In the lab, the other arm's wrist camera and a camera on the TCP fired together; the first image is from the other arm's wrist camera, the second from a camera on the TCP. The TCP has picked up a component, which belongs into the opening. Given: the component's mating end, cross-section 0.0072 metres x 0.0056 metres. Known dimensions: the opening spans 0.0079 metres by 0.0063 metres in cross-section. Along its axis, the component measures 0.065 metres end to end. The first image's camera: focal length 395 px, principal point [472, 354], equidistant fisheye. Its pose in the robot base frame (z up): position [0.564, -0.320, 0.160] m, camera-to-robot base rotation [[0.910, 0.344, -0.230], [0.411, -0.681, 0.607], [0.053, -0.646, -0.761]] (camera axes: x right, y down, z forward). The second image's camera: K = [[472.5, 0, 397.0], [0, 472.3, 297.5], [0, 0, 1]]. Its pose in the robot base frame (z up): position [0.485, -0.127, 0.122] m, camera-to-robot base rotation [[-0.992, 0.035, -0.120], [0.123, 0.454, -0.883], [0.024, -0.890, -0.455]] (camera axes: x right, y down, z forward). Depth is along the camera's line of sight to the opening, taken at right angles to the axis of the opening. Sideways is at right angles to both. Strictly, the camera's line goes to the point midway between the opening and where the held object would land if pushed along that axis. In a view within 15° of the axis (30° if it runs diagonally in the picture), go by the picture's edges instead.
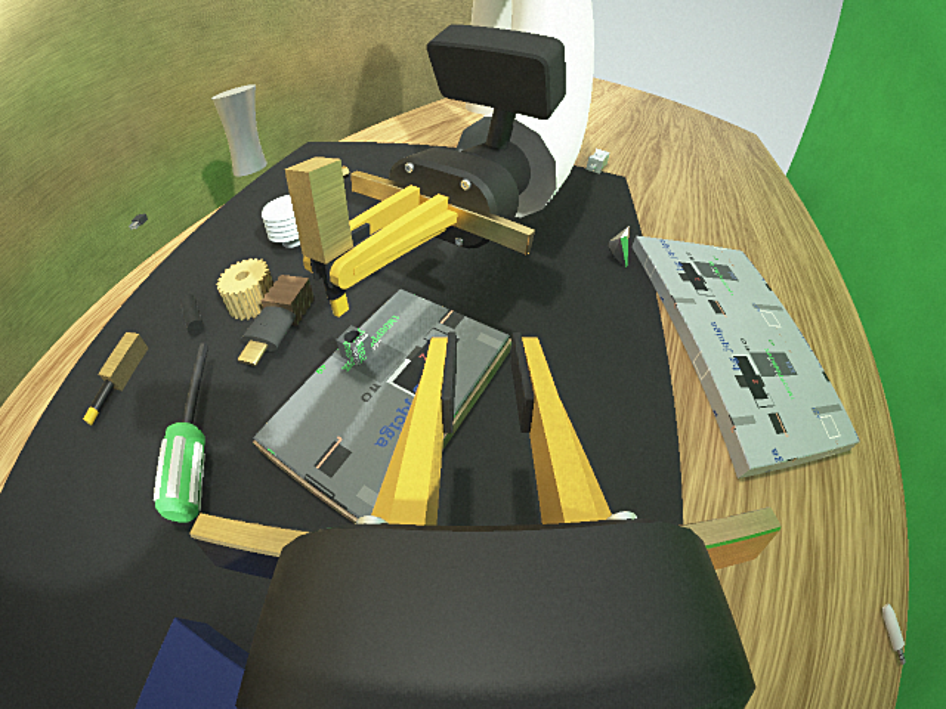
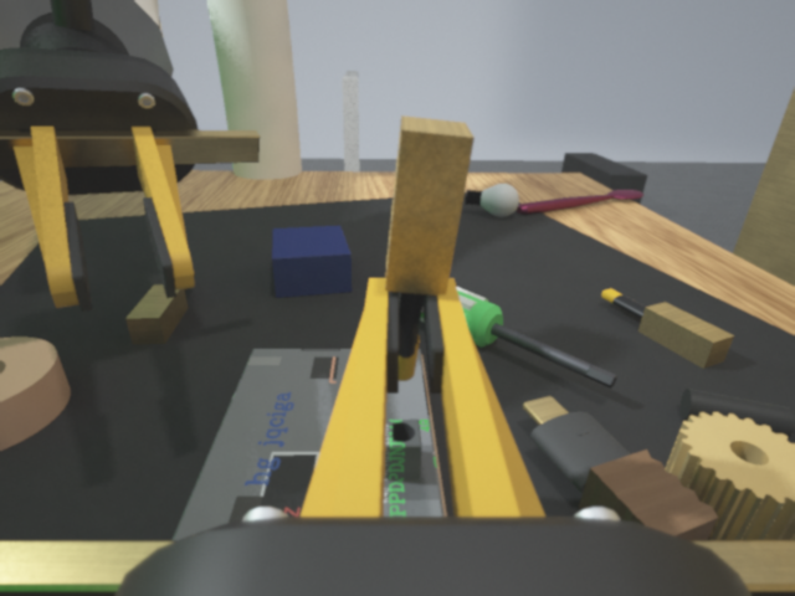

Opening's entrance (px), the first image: [352, 336]
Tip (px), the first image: [341, 311]
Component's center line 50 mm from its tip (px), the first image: [318, 203]
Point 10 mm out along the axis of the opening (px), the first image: [348, 321]
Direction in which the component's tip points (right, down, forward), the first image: [-0.02, 0.72, 0.69]
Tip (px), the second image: [401, 372]
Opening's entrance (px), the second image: [401, 431]
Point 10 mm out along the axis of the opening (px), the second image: [402, 404]
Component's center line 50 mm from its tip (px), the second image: [425, 197]
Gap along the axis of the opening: 18.4 mm
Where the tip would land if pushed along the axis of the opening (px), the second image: [399, 424]
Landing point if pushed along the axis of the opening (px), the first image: [348, 340]
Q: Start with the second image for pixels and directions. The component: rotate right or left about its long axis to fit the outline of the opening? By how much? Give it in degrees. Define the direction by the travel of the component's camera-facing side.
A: Right, 2.1 degrees
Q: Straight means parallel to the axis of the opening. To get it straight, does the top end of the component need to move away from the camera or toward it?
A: Away
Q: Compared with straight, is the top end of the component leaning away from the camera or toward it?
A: Toward
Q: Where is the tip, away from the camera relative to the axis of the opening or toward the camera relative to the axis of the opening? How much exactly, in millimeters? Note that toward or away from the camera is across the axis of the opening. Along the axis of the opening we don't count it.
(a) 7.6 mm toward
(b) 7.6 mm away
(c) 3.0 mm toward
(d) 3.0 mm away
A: d
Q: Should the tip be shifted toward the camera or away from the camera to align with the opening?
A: Toward
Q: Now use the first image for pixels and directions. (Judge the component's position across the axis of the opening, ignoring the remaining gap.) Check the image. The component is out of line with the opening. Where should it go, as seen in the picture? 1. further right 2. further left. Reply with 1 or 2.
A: 1
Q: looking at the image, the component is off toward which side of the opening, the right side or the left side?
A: the left side
